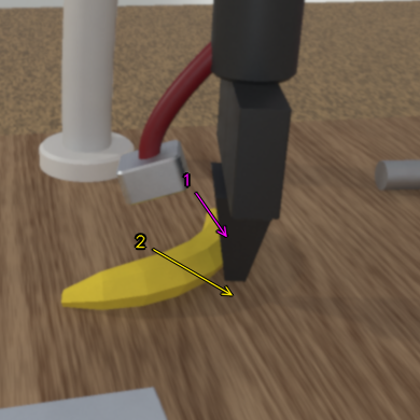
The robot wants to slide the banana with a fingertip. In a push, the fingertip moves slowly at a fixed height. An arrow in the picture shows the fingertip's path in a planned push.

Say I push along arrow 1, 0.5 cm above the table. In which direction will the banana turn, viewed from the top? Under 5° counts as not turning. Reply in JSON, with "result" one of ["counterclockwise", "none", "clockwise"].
{"result": "clockwise"}
